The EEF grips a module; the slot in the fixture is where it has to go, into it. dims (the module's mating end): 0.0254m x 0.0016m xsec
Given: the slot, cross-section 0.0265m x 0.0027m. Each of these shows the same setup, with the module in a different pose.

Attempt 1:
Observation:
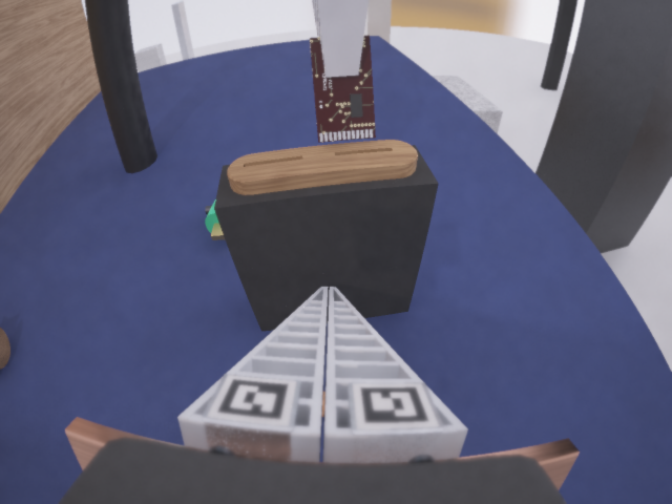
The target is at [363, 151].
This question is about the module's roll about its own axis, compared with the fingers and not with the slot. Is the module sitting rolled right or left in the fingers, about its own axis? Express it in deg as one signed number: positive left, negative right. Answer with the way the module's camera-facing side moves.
0

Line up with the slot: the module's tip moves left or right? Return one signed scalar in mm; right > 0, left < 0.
7.5

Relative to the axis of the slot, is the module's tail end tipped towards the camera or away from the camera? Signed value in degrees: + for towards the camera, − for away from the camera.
-21

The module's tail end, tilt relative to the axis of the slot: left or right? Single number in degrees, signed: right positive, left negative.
-4

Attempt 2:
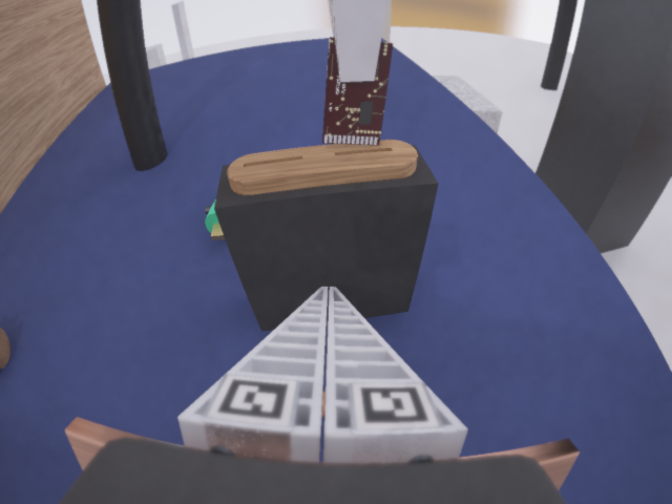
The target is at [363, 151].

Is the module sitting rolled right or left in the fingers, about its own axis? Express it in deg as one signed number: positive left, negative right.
1

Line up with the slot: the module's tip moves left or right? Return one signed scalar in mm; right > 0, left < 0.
5.8

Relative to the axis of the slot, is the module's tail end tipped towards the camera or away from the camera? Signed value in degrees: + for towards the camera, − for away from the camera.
-10

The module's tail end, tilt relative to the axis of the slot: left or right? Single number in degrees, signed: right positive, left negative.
5

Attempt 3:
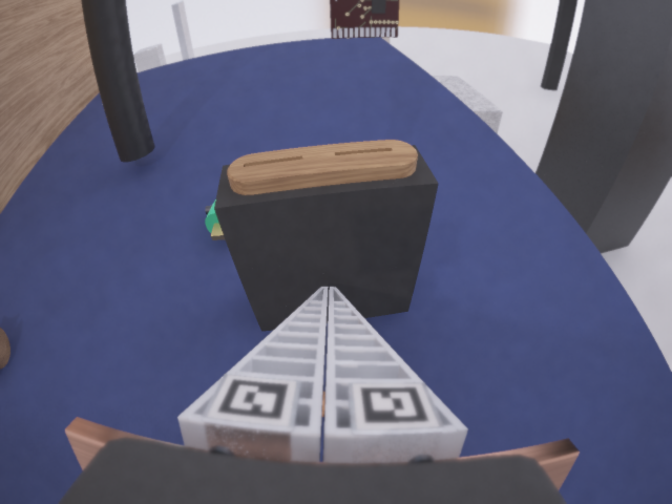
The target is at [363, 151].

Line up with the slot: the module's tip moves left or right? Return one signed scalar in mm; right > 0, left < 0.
0.3

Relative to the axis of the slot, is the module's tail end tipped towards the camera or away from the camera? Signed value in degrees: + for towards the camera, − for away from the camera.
0

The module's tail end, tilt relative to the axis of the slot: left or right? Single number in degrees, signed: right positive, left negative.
0

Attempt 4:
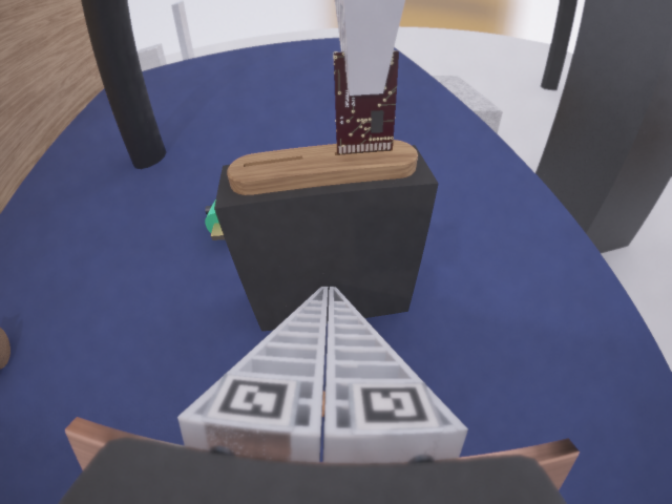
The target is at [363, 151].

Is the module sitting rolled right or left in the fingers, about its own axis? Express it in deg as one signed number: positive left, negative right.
0

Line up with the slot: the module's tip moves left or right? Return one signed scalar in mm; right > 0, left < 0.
-0.5

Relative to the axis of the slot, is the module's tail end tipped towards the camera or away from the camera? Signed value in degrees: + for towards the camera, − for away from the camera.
0

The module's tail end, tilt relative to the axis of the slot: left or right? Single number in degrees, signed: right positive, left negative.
0

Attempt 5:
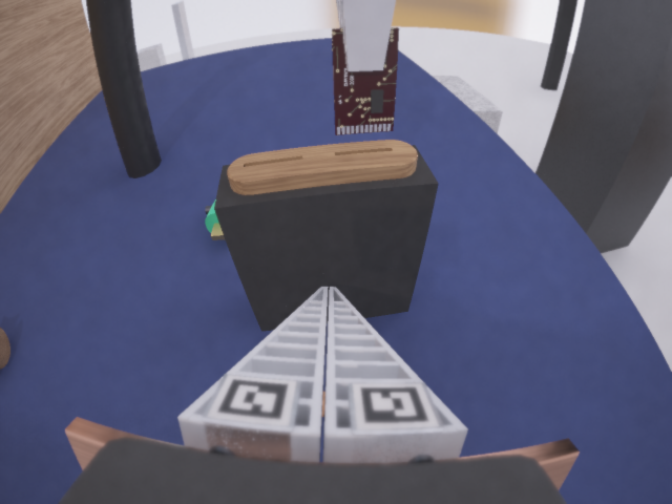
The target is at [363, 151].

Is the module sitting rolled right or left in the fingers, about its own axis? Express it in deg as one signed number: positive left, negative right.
0

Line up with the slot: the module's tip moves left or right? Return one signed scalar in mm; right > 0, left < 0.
0.0

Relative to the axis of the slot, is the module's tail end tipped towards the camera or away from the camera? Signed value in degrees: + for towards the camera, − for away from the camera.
0

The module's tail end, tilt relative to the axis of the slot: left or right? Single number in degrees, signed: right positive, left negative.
0

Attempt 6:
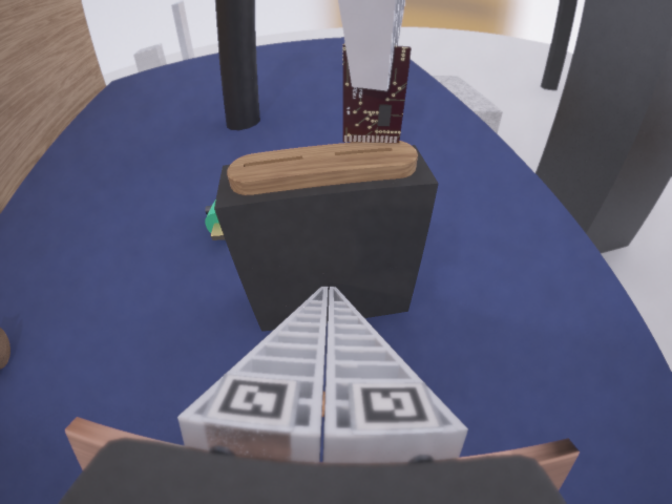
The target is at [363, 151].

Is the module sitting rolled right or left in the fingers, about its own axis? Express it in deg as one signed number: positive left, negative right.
-17

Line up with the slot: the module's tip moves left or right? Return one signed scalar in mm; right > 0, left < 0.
-3.0

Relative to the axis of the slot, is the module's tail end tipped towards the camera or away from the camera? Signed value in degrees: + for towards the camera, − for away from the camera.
6

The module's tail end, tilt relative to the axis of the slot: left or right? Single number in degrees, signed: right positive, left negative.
2

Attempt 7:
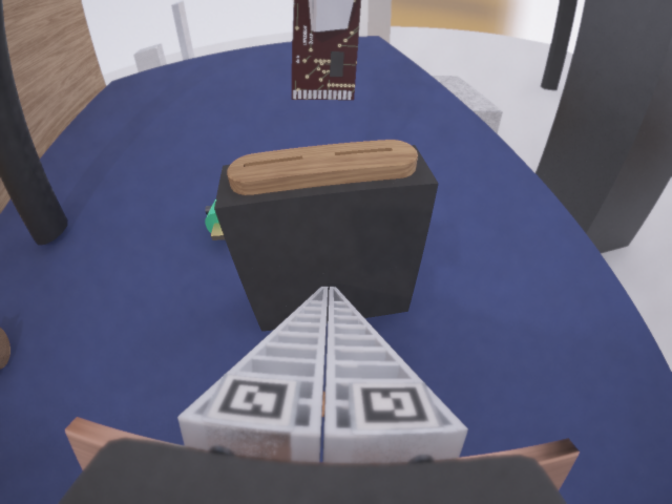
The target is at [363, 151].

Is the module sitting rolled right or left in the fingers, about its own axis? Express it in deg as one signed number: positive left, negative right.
26

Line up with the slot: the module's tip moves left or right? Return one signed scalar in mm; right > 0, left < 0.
17.2

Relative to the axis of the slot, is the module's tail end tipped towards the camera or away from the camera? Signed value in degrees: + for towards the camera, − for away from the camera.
-10

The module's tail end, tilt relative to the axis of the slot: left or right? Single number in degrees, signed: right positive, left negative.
5
